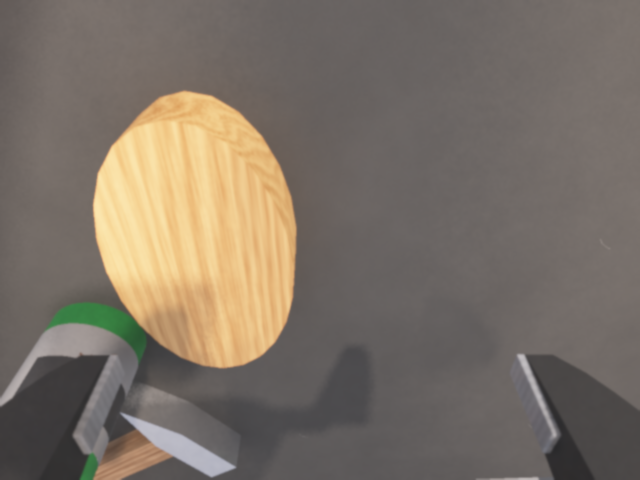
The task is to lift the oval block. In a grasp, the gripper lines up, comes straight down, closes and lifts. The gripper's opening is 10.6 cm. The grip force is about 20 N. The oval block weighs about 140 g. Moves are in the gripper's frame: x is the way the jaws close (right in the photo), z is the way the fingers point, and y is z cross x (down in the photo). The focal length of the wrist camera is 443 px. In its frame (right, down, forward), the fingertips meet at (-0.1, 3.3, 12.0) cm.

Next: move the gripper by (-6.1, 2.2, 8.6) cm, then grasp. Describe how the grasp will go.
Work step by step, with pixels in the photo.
Open fingertips: (67, 240) and (300, 240)
Their height above the table: 0.8 cm
Way in: clear.
The fingers overlap it by 2.1 cm from their tips.
Width at the pads: 7.7 cm
Once gripped, the pads press on it head-on.
Weight: about 140 g
Center of mass: (206, 248), 0.1 cm horizontally from the middle of where it's gripped
The pads can hold that.
Answer: It's held firmly, and lifts cleanly.

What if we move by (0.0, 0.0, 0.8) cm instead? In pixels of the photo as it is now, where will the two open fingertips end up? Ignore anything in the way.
(131, 339) and (502, 339)

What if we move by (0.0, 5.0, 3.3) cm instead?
(184, 376) and (450, 376)

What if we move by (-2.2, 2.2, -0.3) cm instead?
(61, 419) and (422, 418)
